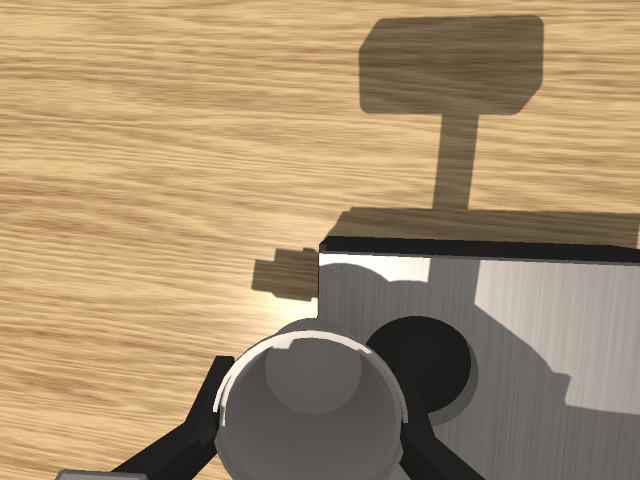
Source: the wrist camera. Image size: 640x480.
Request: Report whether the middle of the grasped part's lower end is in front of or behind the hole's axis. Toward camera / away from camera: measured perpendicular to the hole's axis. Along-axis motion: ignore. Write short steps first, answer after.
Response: Leading end at (313, 367), hole at (417, 372)
Gap along the axis ≈ 4.3 mm
Pushed straight in, it lands at (315, 361)
Its miss has a component of 9.4 px toward the viewer
Scale that way ≈ 2.86 px/mm
Offset = 9.4 / 2.86 = 3.3 mm
Answer: in front

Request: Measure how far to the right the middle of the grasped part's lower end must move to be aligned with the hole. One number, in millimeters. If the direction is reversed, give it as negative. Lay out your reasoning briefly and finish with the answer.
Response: Leading end at (313, 367), hole at (417, 372)
Gap along the axis ≈ 4.3 mm
Pushed straight in, it lands at (315, 361)
Its miss has a component of 101.8 px to the left
Scale that way ≈ 3.0 px/mm
Offset = 101.8 / 3.0 = 33.9 mm
Answer: 33.9

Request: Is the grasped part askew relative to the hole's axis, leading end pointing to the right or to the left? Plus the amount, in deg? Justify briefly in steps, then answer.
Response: Leading end at (313, 367)
20 mm back along its center line: (311, 402)
If it were straight, that would be at (302, 402)
The difference has a component of 8.3 px to the right
At about 3.66 px/mm, that's 8.3 / 3.66 = 2.3 mm
Its tail end leans asin(2.3 / 20) = 7° that way, so its leading end points to the left
Answer: 7 deg left

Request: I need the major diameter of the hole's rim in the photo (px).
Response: 121

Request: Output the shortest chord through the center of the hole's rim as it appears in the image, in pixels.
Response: 111

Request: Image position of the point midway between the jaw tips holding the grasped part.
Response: (312, 375)

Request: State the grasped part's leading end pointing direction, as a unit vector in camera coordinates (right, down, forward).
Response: [0.01, -0.09, 1.00]

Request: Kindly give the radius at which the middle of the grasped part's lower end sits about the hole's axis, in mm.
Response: 34.1
